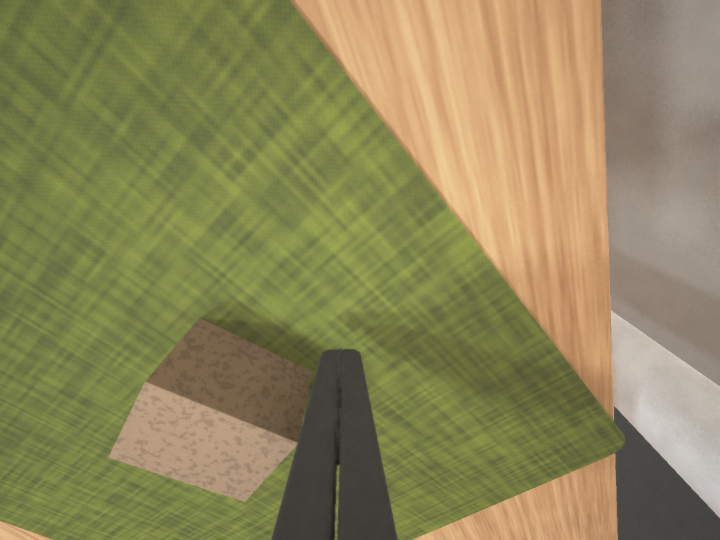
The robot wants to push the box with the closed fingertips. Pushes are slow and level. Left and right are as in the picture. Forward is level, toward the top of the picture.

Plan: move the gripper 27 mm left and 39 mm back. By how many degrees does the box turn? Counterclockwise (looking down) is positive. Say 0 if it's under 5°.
-31

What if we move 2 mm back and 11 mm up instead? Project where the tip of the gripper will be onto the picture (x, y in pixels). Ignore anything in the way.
[340, 374]

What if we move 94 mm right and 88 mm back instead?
[509, 471]
